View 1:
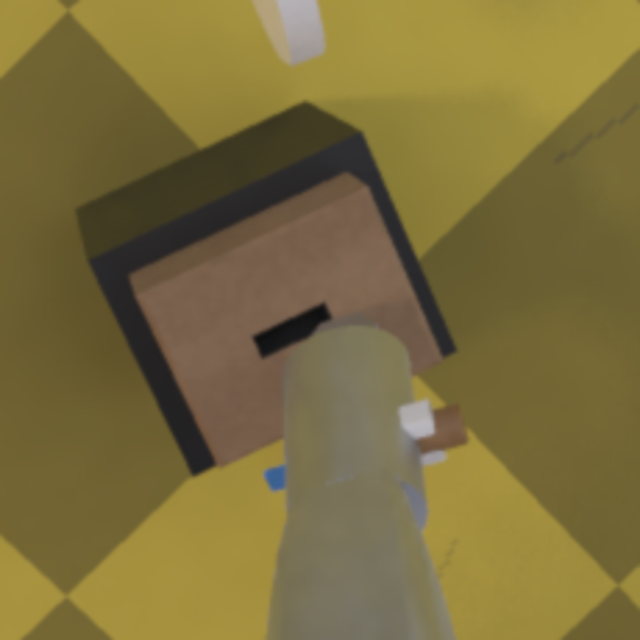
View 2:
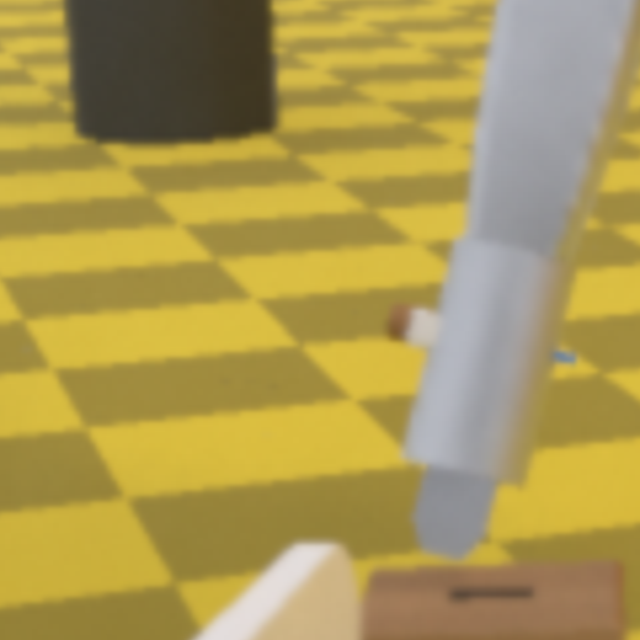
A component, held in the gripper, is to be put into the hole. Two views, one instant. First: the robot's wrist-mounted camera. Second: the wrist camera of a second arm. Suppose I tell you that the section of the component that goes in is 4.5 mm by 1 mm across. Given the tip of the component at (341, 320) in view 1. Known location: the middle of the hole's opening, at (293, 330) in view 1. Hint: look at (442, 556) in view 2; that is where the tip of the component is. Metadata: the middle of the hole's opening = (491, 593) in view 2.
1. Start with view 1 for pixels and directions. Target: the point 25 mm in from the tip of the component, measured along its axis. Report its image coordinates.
(362, 591)
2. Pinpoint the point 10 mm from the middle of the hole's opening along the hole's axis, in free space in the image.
(318, 364)
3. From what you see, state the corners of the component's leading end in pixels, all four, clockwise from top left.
(321, 323), (359, 311), (362, 318), (324, 329)
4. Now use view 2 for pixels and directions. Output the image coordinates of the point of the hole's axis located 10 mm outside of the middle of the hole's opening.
(483, 438)
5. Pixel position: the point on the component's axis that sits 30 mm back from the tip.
(557, 89)
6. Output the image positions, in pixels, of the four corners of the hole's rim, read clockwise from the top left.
(451, 590), (533, 588), (531, 596), (449, 598)
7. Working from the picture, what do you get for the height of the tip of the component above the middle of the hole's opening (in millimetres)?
2 mm
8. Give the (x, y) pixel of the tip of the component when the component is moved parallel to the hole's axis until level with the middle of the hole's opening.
(444, 594)
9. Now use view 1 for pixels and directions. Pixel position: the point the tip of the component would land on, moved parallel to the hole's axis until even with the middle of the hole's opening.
(335, 313)
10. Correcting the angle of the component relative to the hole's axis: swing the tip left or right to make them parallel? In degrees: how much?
Left, 6.5°
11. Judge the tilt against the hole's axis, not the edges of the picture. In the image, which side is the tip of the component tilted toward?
Right
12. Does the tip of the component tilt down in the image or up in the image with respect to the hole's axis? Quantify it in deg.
Up, 22.6°
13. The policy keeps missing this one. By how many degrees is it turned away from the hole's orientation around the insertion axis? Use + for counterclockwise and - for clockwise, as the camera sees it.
-3.7°
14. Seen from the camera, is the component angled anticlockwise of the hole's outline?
No
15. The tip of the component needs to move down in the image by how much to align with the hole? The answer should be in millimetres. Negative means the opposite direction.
1
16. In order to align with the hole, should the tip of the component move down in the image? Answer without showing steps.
Yes
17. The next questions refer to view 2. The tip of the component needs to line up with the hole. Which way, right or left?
Right
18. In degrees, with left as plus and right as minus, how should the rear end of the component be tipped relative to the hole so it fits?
+16.6°
